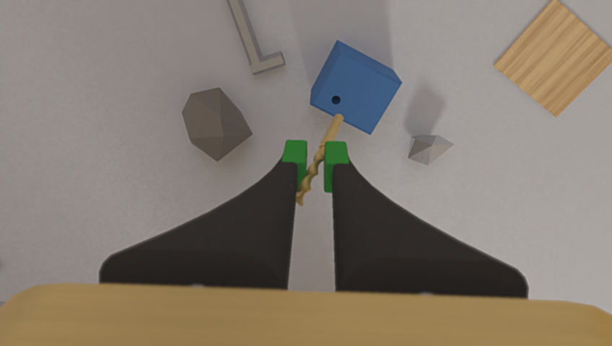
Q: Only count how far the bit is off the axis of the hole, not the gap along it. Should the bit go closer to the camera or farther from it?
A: Farther
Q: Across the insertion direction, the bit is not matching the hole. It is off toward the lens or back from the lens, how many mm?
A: Toward the lens, 1.7 mm.
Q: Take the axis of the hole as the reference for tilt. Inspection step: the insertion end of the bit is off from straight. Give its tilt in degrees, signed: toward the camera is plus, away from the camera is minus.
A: 4.3°
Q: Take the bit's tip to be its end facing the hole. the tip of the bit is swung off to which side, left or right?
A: right
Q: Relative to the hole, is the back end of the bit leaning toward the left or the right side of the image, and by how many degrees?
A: Toward the left side, 13.3 degrees
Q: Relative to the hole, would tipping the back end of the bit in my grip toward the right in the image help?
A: Yes
